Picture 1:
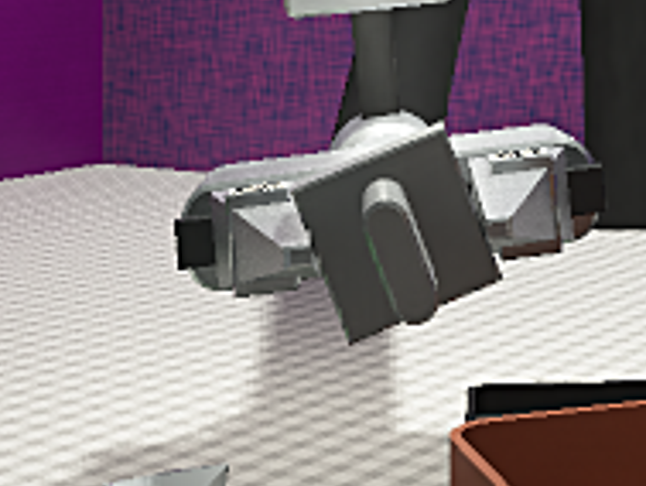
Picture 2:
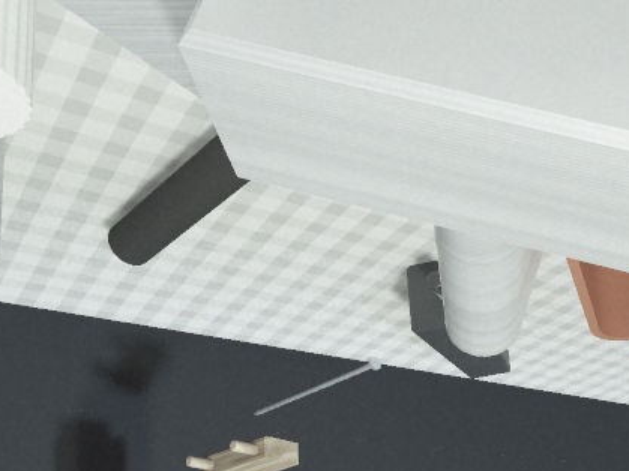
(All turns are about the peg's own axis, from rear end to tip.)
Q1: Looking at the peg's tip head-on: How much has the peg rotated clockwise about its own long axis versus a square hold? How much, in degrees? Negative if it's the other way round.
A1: -15
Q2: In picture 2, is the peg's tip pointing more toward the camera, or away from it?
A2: Away
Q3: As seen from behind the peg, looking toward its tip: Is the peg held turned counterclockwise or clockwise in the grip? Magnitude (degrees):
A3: Clockwise, 15°
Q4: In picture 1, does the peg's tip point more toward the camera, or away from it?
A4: Toward
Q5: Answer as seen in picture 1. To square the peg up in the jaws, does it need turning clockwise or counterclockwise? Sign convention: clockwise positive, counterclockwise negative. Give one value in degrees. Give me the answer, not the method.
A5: 15
